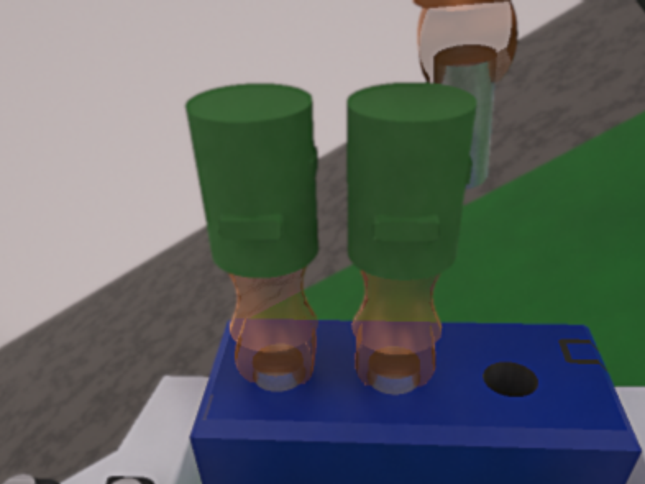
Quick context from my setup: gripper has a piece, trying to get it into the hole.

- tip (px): (460, 177)
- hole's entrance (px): (510, 378)
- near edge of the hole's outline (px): (508, 396)
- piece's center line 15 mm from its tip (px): (464, 74)
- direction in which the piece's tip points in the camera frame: [0.12, 0.68, 0.73]
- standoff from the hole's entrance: 26.5 mm
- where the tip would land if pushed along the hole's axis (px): (442, 316)
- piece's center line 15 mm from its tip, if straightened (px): (473, 71)

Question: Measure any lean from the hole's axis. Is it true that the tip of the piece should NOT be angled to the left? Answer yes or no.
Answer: no

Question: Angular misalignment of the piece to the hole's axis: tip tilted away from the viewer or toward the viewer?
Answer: away

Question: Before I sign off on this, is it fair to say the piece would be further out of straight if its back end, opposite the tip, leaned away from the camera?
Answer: No

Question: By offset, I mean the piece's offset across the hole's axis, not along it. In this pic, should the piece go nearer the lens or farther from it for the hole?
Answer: Nearer
